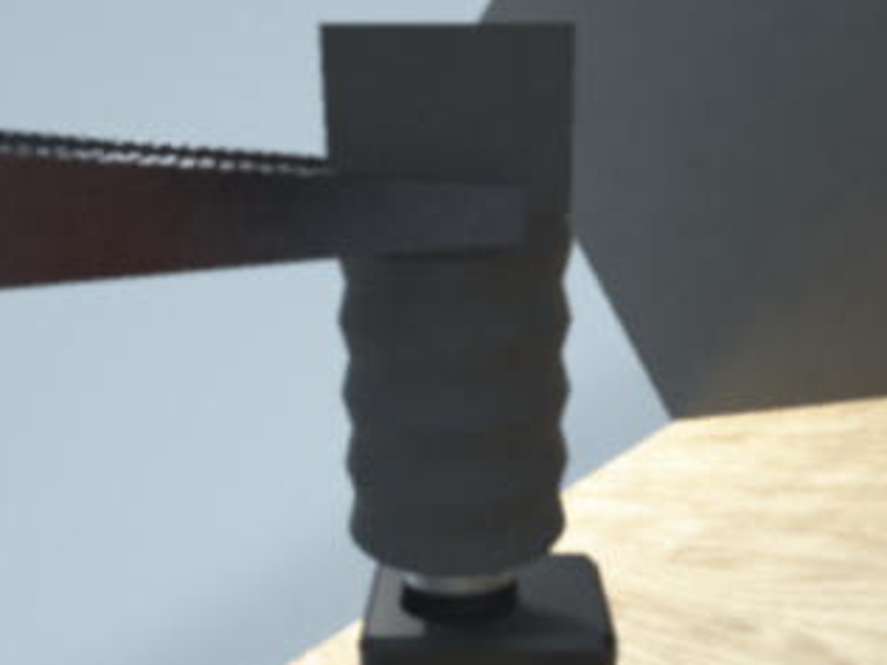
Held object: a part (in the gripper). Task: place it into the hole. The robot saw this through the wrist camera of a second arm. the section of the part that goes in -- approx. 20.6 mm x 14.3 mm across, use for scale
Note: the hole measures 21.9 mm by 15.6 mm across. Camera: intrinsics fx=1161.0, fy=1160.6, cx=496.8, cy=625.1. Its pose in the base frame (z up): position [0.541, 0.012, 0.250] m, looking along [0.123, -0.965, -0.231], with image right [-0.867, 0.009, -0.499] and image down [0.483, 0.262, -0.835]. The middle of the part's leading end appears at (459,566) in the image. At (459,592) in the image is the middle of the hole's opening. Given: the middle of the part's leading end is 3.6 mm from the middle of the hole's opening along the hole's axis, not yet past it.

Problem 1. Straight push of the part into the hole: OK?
Yes. It's lined up and straight, so guide it straight in.
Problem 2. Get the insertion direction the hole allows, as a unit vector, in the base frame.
[0.49, -0.14, -0.86]
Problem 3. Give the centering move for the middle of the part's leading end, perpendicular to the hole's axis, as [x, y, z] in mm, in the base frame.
[0.0, 0.0, 0.0]
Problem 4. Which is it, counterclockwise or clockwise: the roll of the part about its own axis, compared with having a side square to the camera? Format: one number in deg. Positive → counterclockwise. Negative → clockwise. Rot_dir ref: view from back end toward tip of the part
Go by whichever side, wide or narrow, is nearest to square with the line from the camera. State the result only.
-1.5
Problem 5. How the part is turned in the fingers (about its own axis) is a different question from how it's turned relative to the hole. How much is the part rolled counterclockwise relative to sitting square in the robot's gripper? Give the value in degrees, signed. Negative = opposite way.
0.0
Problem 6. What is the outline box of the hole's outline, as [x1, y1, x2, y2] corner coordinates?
[398, 564, 519, 625]
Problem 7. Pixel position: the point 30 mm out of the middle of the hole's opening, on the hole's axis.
(456,362)
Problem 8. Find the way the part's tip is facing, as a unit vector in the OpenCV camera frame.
[0.00, 0.92, 0.39]
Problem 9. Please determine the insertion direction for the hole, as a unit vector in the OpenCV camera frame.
[0.00, 0.92, 0.39]
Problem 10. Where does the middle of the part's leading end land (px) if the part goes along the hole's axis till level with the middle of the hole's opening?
(459,592)
